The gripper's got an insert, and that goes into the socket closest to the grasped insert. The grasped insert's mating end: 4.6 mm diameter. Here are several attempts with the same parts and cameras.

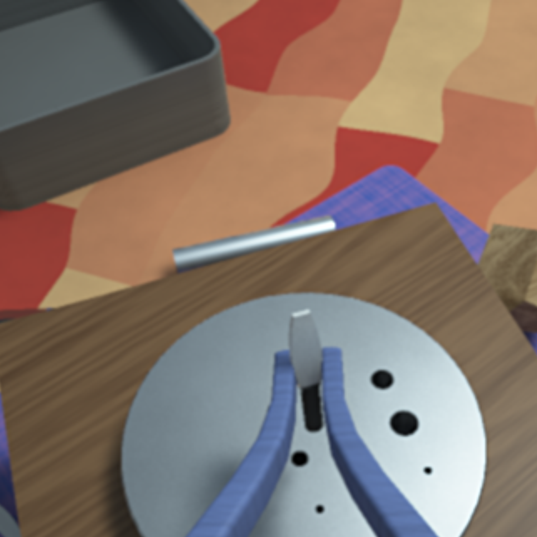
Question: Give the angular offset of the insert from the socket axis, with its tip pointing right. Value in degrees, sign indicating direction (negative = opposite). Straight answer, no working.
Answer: 3

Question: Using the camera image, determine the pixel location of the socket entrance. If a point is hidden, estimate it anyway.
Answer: (299, 458)

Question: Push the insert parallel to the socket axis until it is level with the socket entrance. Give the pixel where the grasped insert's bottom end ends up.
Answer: (315, 459)

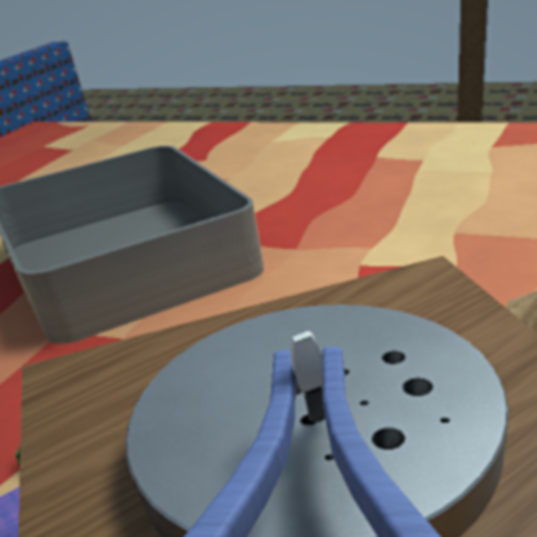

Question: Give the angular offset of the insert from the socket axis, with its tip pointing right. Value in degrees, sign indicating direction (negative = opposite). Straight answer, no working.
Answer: 2

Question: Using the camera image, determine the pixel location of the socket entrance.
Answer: (309, 419)

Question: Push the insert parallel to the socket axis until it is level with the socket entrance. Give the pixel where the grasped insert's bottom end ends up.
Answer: (319, 424)

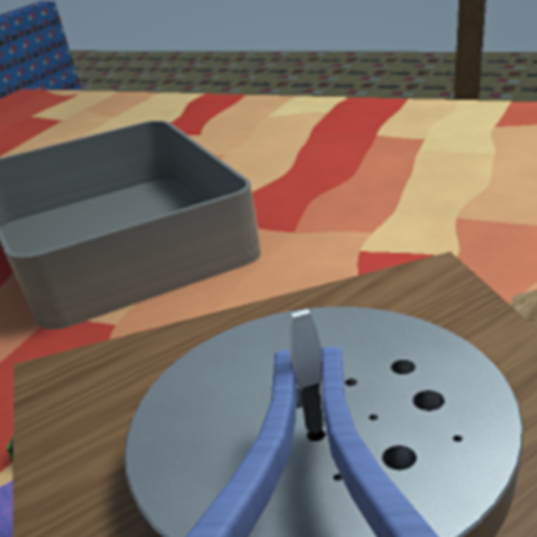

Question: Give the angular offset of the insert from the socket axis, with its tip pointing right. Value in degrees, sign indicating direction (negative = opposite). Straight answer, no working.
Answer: 0

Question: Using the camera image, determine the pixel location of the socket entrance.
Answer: (316, 435)

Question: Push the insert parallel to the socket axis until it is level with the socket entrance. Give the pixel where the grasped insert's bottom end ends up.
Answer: (315, 435)

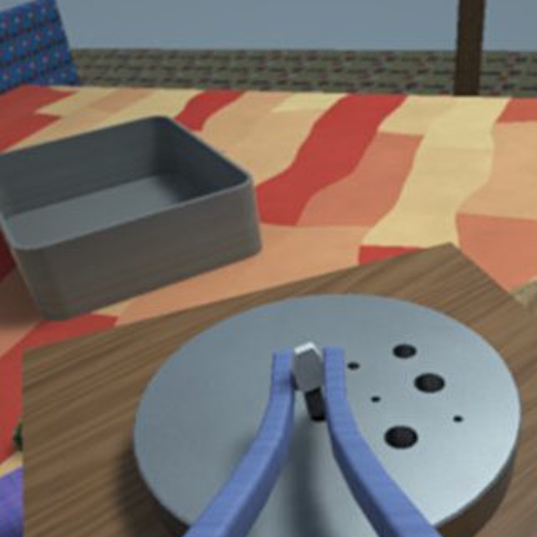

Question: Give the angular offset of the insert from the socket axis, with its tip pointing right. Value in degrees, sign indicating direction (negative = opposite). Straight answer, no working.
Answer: 2

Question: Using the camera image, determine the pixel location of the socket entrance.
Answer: (319, 416)

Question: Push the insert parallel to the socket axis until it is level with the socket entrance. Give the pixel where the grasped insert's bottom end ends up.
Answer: (316, 411)

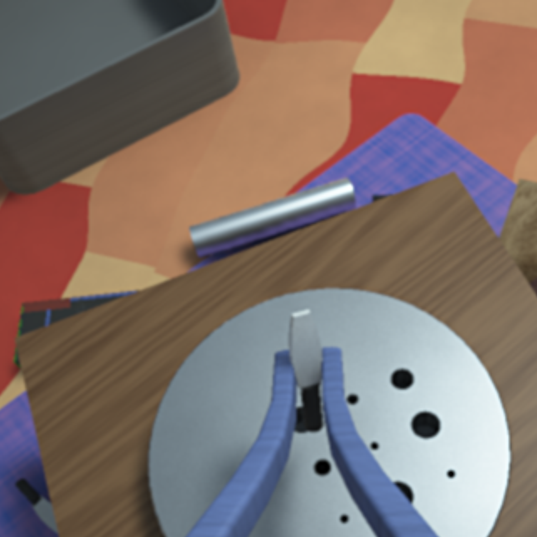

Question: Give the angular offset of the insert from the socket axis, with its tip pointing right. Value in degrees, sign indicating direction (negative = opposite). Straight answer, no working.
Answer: -6

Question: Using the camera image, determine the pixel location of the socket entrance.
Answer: (322, 467)

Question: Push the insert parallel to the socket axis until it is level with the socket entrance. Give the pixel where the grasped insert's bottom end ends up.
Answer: (321, 455)
